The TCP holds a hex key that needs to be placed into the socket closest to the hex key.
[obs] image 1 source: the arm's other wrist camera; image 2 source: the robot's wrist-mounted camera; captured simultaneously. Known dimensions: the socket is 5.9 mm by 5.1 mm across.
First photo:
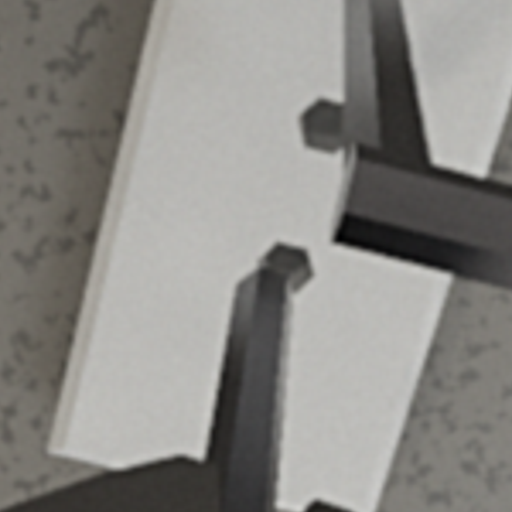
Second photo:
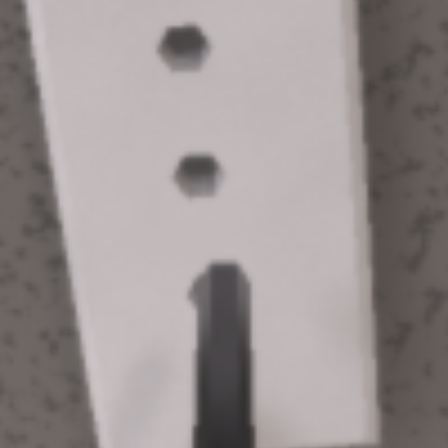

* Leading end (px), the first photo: (264, 292)
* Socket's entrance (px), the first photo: (285, 268)
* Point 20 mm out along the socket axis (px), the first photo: (276, 362)
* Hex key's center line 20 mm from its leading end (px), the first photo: (249, 406)
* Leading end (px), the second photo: (223, 279)
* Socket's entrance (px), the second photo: (199, 176)
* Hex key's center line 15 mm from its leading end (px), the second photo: (223, 356)
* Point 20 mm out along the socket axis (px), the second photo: (196, 260)
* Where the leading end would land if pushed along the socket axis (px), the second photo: (223, 209)
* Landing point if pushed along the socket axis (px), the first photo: (274, 222)
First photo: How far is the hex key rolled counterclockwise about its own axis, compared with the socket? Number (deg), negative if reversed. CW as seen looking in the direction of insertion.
-5
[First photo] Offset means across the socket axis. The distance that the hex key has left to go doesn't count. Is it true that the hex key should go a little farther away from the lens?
Yes
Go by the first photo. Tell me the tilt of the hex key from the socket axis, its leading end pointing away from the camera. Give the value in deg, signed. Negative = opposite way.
0
